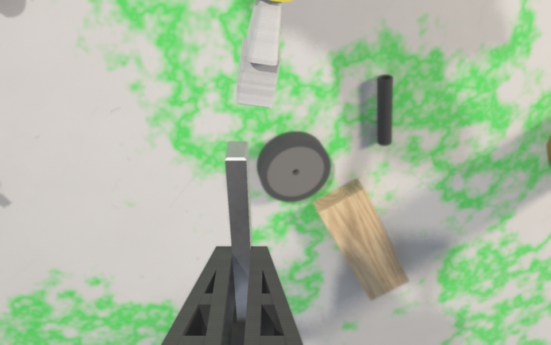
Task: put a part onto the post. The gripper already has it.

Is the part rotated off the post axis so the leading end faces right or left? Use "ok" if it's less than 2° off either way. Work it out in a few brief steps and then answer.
Leading end at [253, 95]
20 mm back along its center line: [265, 18]
If it were straight, that would be at [251, 17]
The difference has a component of 14.6 px right
At about 4.26 px/mm, that's 14.6 / 4.26 = 3.4 mm
Its tail end leans asin(3.4 / 20) = 10° that way, so its leading end points left
Final answer: left
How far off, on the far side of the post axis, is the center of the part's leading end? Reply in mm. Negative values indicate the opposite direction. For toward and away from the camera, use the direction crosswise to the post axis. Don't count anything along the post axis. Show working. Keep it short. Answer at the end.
Leading end at [253, 95], post at [236, 149]
Gap along the axis ≈ 1.3 mm
Pushed straight on, it lands at [253, 100]
Its miss has a component of 47.8 px farther from the camera
Scale that way ≈ 2.04 px/mm
Offset = 47.8 / 2.04 = 23.4 mm
Final answer: +23.4
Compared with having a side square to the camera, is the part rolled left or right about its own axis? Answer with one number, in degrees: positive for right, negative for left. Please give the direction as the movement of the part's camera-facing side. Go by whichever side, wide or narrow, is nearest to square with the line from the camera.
+5
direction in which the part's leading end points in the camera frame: [-0.17, 0.80, 0.57]
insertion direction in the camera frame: [0.00, 0.81, 0.58]
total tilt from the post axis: 10°
